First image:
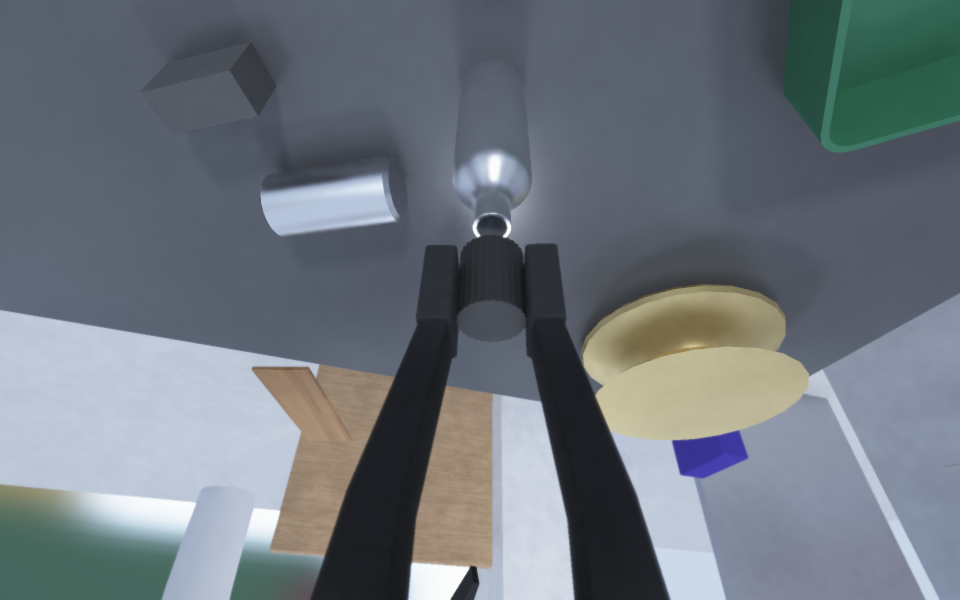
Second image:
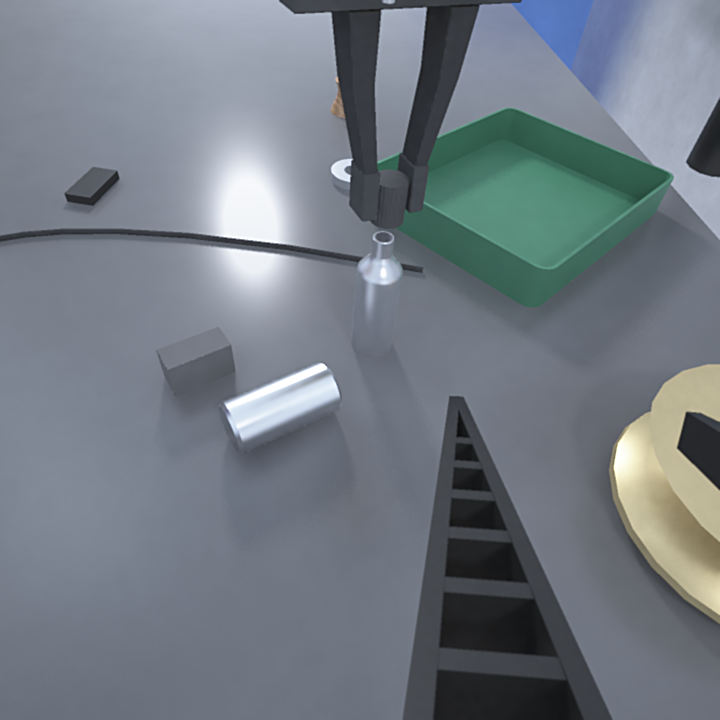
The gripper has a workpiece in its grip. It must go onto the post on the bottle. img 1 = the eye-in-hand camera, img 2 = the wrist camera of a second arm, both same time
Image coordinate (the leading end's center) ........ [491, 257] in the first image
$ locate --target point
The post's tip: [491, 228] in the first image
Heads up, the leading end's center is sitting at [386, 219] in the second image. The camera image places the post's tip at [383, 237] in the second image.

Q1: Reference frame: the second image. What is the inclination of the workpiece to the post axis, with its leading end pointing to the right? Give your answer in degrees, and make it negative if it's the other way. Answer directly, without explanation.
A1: +0.2

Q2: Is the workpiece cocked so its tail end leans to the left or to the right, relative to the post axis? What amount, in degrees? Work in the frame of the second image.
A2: 0.2 degrees left
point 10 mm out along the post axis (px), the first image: [491, 253]
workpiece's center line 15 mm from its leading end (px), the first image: [491, 300]
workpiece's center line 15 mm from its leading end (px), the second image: [389, 192]
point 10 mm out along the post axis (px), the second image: [385, 220]
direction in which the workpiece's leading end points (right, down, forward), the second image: [-0.06, 0.68, 0.73]
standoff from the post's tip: 0.0111 m
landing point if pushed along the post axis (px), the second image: [384, 237]
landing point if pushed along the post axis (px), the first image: [491, 230]

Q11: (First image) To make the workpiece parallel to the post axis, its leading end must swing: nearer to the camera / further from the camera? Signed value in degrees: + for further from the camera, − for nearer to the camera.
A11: -0.3

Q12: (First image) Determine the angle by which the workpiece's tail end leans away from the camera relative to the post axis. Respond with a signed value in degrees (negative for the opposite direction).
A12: -0.3

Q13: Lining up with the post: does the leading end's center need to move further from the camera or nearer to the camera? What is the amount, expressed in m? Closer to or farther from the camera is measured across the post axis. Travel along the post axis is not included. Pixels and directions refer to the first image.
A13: 0.0007 m nearer
